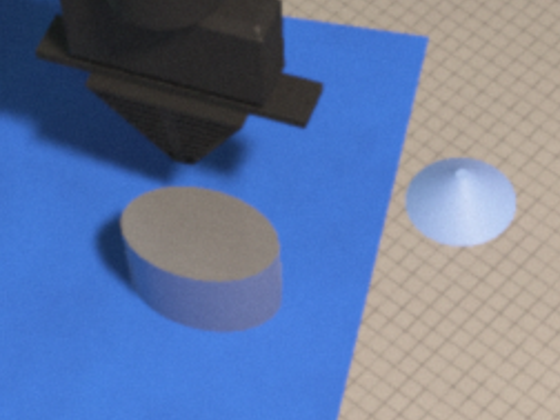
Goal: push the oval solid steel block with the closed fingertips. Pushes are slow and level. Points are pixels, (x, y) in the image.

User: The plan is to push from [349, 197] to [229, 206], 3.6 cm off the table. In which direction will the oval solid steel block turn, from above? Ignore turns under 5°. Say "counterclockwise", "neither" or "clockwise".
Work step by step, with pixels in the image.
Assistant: In the image, it goes mostly left.
The center of mass is at [202, 259]. Projected to the push's height, it's at [200, 239].
The push's line passes above the center of mass.
Pushing left, above the center of mass, turns it counterclockwise.
Answer: counterclockwise
